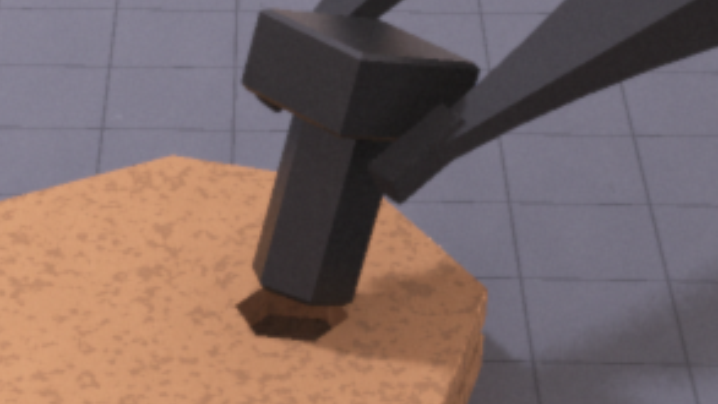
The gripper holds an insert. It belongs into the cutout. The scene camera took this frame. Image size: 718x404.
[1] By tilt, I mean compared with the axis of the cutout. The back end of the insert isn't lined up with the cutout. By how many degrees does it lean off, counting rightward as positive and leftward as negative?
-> +13°
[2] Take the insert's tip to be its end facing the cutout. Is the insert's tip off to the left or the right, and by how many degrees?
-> The left, 13°
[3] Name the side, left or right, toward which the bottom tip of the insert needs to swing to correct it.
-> right
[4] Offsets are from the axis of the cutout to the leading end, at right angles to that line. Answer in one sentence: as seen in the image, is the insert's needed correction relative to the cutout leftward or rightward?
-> Its needed correction is leftward.
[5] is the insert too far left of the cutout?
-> no
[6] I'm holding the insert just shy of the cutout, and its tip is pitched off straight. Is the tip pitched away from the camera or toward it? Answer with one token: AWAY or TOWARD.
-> TOWARD
